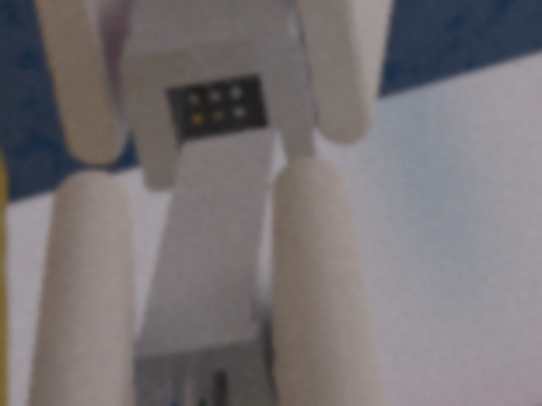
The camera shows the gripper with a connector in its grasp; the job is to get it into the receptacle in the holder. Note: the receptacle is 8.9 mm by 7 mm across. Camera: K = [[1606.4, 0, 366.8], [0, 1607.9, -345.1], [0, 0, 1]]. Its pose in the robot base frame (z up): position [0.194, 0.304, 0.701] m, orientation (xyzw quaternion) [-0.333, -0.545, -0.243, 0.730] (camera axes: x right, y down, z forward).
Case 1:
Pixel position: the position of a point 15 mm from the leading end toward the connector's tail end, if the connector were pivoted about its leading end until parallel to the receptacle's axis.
(234, 270)

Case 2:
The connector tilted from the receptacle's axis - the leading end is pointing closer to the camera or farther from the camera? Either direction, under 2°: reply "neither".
neither

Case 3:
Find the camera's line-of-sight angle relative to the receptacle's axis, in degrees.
31

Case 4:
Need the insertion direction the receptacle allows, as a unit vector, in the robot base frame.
[-0.81, 0.56, 0.19]

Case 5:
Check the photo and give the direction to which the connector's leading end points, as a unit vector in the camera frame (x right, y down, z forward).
[0.02, -0.26, 0.97]

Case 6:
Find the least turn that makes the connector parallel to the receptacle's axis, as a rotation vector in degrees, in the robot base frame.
[-2, -3, 0]

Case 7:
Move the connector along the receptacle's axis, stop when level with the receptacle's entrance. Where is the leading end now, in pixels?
(241, 114)

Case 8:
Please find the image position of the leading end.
(239, 164)

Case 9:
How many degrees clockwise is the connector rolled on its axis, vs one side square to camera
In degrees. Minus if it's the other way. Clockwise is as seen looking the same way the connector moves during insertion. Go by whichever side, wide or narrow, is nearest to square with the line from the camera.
-22

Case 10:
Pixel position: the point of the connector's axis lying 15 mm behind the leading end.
(220, 271)

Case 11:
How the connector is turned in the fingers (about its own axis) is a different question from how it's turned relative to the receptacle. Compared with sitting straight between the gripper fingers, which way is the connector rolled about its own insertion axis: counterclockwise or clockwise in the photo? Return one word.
counterclockwise

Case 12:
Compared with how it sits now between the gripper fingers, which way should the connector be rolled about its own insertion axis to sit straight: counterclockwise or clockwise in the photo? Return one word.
clockwise

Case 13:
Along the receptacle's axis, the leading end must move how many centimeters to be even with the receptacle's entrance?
0.85 cm

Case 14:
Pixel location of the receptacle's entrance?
(218, 113)

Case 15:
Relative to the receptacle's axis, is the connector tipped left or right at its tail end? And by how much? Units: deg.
4° left

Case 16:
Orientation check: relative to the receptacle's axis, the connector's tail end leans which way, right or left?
left

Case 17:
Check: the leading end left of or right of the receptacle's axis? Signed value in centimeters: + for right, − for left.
0.21

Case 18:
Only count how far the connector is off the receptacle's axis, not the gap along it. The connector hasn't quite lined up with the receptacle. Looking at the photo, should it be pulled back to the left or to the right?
It should be pulled back to the left.

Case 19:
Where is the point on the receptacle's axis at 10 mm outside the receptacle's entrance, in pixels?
(214, 174)

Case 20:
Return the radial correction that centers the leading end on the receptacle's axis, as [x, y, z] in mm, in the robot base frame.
[-0.6, -0.2, -2.0]

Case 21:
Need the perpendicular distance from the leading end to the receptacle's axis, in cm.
0.21

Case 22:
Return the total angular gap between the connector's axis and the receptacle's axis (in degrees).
4
